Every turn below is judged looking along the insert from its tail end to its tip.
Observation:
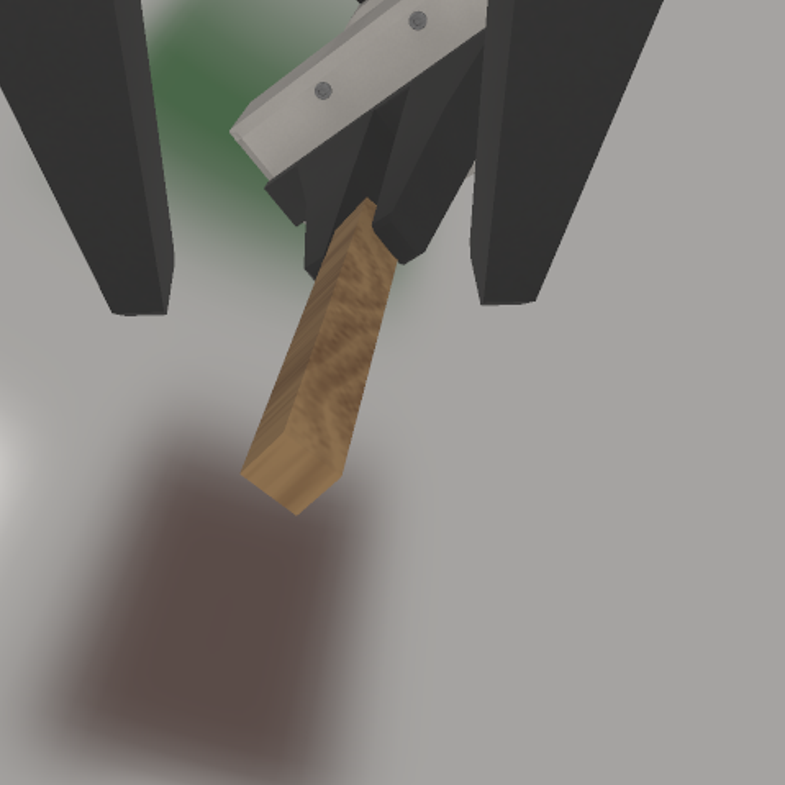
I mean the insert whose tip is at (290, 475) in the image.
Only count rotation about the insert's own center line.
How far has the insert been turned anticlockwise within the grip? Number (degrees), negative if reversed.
-13
